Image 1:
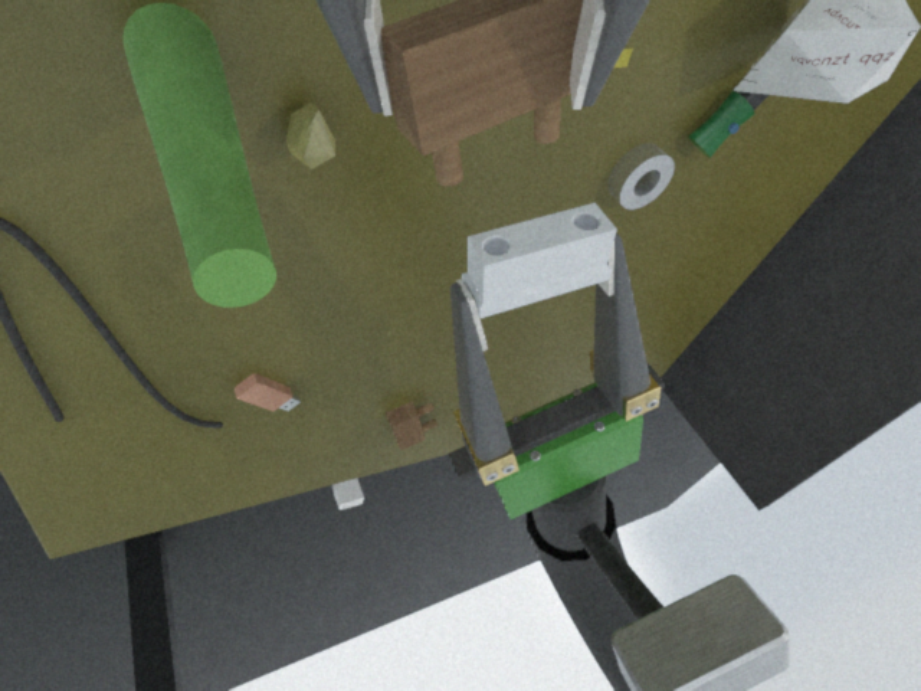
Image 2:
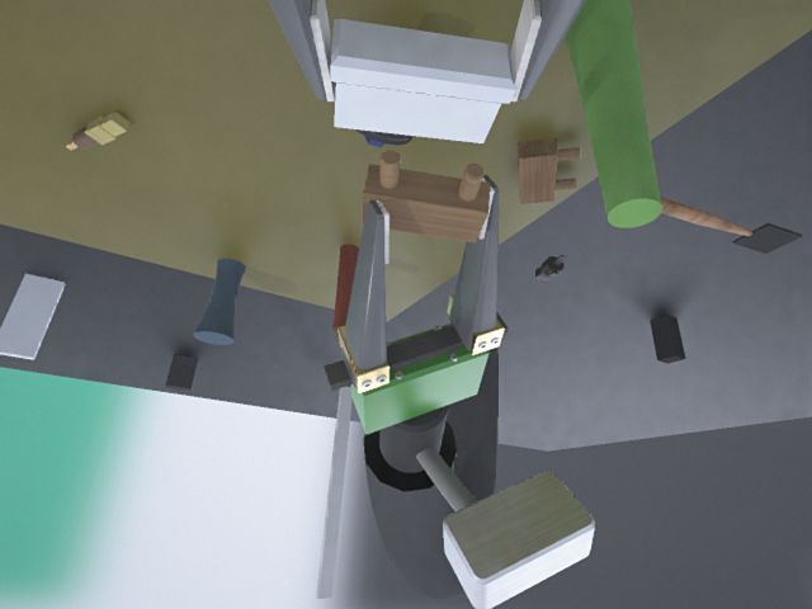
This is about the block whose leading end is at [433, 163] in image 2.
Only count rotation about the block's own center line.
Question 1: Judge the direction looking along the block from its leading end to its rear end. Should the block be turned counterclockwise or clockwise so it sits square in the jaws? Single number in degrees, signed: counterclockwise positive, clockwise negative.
28
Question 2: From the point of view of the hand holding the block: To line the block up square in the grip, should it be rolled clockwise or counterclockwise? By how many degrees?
clockwise, 28 degrees
